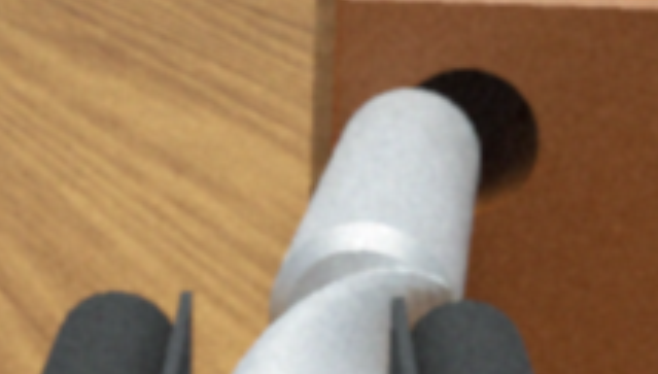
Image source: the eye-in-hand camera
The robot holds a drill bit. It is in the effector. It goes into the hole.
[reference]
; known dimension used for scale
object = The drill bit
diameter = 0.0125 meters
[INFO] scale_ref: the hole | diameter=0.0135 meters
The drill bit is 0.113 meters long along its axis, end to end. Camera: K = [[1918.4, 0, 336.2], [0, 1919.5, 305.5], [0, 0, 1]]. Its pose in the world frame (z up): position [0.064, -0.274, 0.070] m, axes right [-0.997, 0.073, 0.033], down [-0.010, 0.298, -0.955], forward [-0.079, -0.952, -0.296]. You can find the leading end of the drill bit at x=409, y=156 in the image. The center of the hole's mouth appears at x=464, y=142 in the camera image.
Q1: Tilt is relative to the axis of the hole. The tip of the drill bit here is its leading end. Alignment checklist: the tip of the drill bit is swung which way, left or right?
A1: right
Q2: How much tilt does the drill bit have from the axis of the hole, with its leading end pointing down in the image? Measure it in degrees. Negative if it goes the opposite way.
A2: 1
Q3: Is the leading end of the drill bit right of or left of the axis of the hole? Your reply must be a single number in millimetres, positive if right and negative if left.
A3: -5
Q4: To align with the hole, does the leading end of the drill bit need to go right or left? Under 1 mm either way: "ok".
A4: right
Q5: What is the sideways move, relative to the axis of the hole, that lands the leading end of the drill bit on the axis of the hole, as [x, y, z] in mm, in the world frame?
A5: [-4.8, 0.4, 1.3]
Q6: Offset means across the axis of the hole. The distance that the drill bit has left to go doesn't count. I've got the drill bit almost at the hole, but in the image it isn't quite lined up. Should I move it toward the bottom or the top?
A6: top
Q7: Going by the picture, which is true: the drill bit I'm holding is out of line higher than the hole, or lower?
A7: lower
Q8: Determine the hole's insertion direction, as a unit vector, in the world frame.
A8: [-0.08, -1.00, 0.00]
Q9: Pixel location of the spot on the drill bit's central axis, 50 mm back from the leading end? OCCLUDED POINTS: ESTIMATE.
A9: x=362, y=319
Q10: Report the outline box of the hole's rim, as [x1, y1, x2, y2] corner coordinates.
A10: [389, 68, 539, 214]
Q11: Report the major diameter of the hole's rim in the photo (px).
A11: 150 px
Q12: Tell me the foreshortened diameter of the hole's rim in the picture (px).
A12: 145 px
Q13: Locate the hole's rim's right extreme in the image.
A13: x=539, y=142
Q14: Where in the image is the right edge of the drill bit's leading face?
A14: x=465, y=157
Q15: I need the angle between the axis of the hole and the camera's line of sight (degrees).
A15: 13°
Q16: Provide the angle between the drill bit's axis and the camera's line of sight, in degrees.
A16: 13°
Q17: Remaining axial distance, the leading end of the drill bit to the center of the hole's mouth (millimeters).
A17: Unclear when looking along the axis: probably 0 to 6 mm. A side view would help.
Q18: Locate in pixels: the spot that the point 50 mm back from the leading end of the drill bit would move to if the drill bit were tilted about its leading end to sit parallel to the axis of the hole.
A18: x=432, y=327
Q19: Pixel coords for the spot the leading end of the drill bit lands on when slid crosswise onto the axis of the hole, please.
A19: x=464, y=143
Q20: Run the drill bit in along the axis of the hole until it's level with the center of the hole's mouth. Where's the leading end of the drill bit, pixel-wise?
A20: x=409, y=154
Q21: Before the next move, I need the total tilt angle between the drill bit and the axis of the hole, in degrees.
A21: 5°
